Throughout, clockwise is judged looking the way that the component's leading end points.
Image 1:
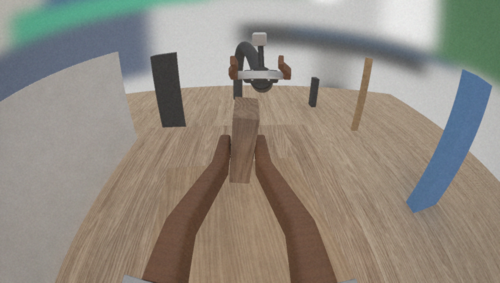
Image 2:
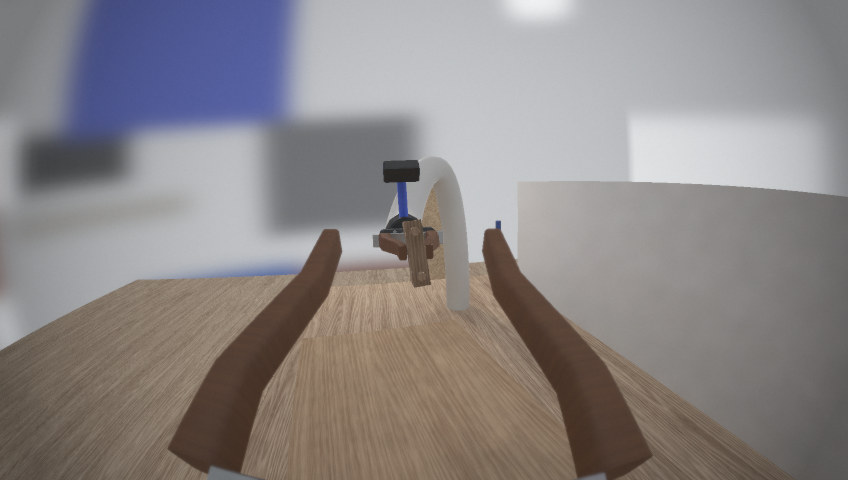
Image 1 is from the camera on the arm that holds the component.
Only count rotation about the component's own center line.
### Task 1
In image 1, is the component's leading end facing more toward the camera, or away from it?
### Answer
Away
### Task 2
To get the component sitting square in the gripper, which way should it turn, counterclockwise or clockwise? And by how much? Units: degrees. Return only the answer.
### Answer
6 degrees counterclockwise
